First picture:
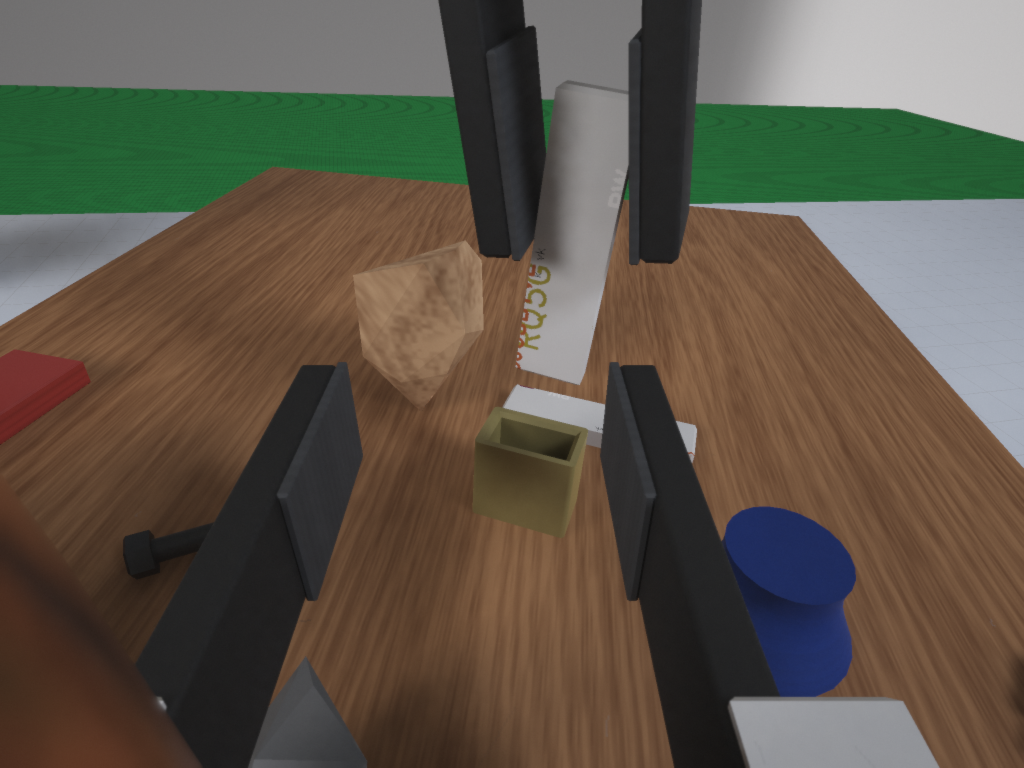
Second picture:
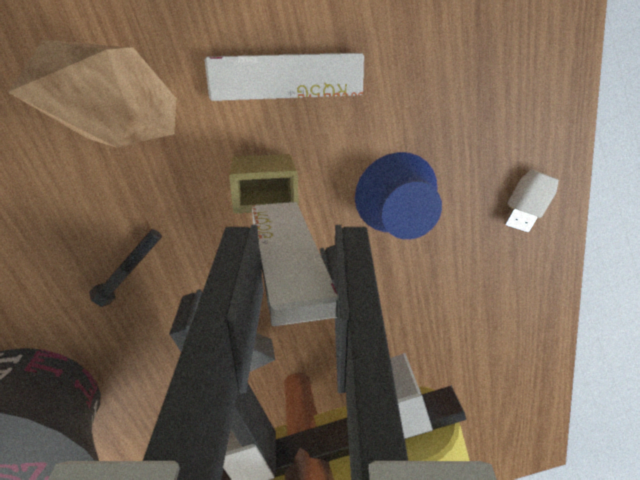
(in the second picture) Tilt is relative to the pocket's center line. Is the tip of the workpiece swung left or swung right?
It's swung left.
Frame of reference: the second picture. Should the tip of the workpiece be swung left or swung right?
It should be swung right.
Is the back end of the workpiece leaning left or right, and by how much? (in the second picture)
Right, 3°
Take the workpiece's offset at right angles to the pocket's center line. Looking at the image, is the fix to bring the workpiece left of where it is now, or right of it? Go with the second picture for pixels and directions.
The fix is to bring it left.
